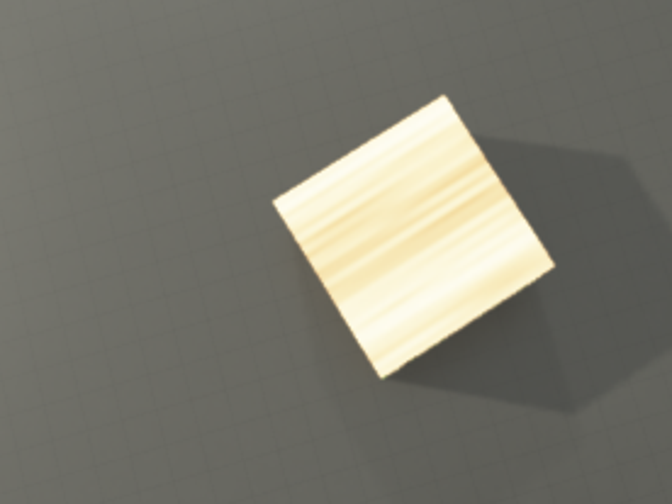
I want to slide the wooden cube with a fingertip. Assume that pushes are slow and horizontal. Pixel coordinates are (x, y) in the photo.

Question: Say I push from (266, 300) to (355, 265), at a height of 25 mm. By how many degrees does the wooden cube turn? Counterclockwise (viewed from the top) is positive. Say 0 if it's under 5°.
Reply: 0
